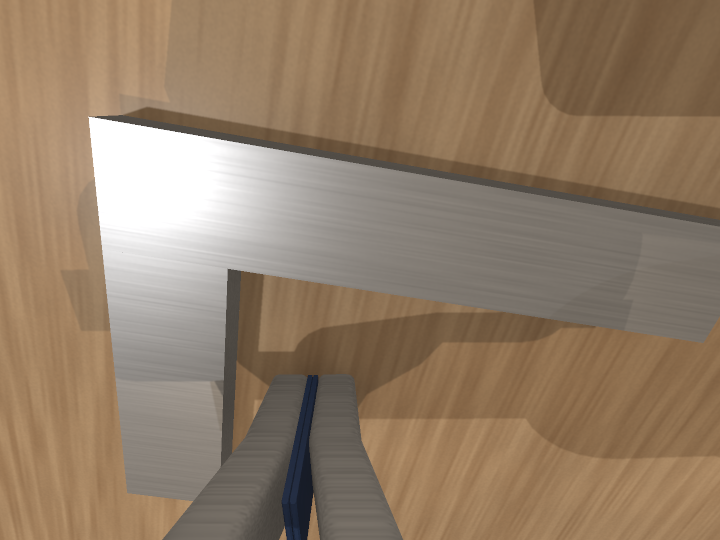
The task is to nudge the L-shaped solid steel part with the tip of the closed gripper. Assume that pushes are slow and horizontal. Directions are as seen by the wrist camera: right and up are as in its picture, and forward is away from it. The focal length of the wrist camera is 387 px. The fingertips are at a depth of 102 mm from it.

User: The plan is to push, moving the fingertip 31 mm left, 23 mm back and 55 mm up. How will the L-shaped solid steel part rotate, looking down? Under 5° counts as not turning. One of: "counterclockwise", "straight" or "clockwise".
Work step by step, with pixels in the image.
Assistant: The push goes from (315, 402) to (148, 170).
In the image, it goes mostly up.
The center of mass is at (327, 294).
The push's line passes left of the center of mass.
Pushing up, left of the center of mass, turns it clockwise.
Answer: clockwise
